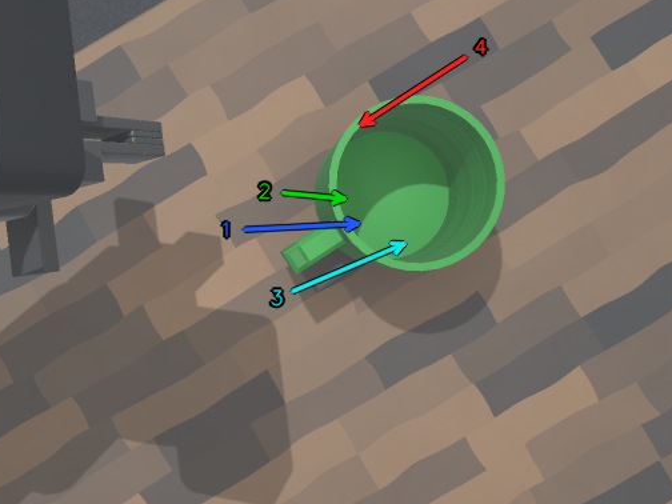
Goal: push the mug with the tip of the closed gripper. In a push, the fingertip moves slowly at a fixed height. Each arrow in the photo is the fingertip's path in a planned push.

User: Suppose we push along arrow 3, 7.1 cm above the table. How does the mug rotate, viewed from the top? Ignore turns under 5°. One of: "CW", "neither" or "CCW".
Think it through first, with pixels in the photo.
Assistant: The push goes from (293, 291) to (403, 244).
In the photo, it goes mostly right.
The center of mass is at (386, 197). Projected to the push's height, it's at (402, 191).
The push's line passes below the center of mass.
Pushing right, below the center of mass, turns it counterclockwise.
Answer: CCW
